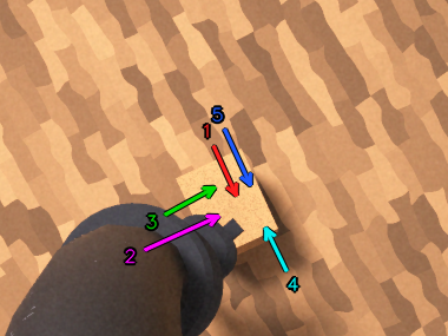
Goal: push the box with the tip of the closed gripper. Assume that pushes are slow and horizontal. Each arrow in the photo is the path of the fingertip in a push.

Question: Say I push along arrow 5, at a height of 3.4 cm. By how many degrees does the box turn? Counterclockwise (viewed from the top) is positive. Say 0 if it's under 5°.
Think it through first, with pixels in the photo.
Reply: The push goes from (224, 129) to (250, 184).
In the photo, it goes mostly down.
The center of mass is at (229, 209).
The push's line passes right of the center of mass.
Pushing down, right of the center of mass, turns it clockwise.
Answer: -29
